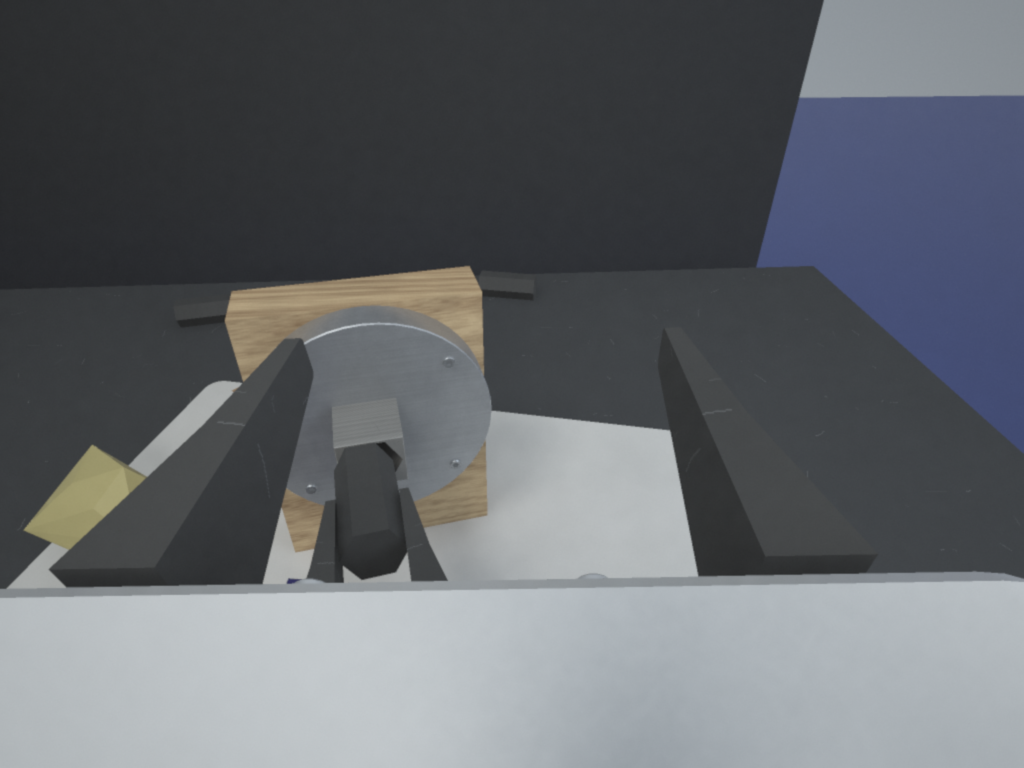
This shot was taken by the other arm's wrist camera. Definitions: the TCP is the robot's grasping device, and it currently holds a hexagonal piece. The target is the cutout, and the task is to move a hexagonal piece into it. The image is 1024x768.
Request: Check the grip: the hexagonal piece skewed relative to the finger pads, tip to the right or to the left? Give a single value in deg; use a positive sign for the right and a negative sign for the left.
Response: -2
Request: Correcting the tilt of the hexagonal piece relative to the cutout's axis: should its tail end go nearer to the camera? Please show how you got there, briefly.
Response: If it were straight, the hexagonal piece would be seen about 42° from end-on
It's seen about 37° from end-on
Its tail end leans 42 - 37 = 5° nearer to the camera, so its tip points further from the camera
Answer: no
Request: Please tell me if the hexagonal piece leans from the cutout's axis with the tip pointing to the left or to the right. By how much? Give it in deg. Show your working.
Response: Tip at (363, 465)
50 mm back along its center line: (374, 553)
If it were straight, that would be at (373, 562)
The difference has a component of 2.8 px to the right
At about 3.02 px/mm, that's 2.8 / 3.02 = 0.9 mm
Its tail end leans asin(0.9 / 50) = 1° that way, so its tip points to the left
Answer: left, 1°
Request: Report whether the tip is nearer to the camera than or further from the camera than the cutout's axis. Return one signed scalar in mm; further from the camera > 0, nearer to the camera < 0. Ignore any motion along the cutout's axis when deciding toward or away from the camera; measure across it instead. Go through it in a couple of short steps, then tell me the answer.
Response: Tip at (363, 465), cutout at (372, 464)
Gap along the axis ≈ 2.9 mm
Pushed straight in, it lands at (363, 461)
Its miss has a component of 4.5 px nearer to the camera
Scale that way ≈ 1.82 px/mm
Offset = 4.5 / 1.82 = 2.5 mm
Answer: -2.5
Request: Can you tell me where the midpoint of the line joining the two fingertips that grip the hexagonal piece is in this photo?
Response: (369, 502)
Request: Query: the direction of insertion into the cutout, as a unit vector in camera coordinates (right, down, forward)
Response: [-0.25, -0.56, 0.79]
